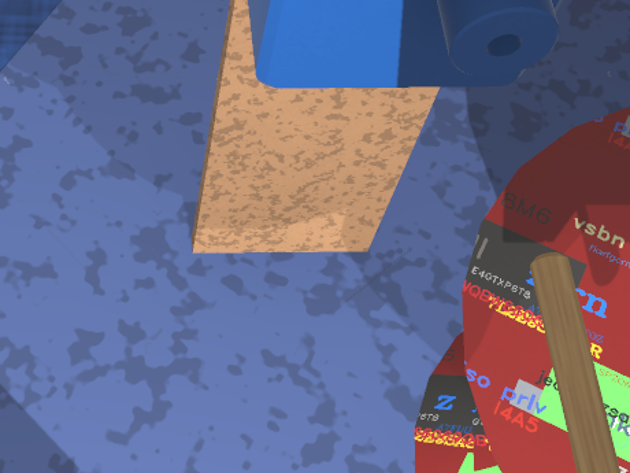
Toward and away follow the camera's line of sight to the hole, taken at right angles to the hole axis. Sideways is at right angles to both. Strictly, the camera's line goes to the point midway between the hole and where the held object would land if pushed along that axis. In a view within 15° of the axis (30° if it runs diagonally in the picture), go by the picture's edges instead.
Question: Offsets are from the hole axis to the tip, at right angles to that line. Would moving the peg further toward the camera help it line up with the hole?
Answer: No
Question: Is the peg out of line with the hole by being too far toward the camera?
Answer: Yes
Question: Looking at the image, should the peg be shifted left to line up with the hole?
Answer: No
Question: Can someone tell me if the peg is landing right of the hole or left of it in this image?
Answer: It's landing left of it.
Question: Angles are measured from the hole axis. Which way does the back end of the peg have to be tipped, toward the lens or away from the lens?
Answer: Toward the lens
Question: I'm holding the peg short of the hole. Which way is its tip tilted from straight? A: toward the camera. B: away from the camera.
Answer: A
